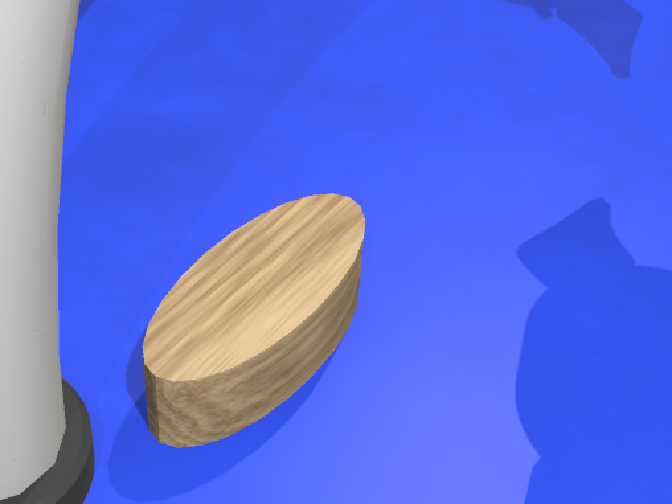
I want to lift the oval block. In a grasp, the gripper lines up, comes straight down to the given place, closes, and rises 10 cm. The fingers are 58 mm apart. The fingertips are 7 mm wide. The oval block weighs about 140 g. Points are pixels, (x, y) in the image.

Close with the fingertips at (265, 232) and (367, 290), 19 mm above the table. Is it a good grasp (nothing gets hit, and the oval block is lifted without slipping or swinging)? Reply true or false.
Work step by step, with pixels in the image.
Way in: clear.
The fingers overlap it by 20 mm from their tips.
Width at the pads: 45 mm
Once gripped, the pads press on it about 20° from head-on.
Weight: about 140 g
Center of mass: (259, 313), 42 mm horizontally from the middle of where it's gripped
The pads can hold that.
Answer: true
